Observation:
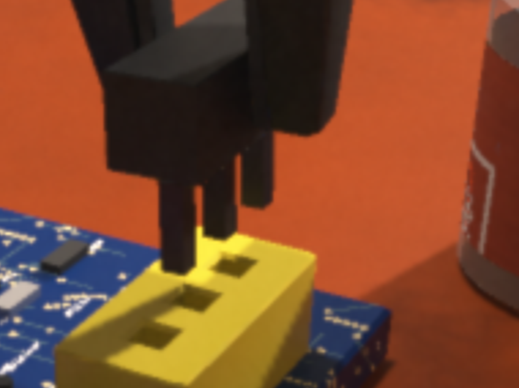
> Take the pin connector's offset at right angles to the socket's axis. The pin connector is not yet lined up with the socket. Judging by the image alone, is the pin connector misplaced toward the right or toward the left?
Toward the right
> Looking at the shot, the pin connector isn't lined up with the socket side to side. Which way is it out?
Right
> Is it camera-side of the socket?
No.
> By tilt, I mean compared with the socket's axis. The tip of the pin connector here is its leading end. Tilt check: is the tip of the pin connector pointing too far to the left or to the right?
right
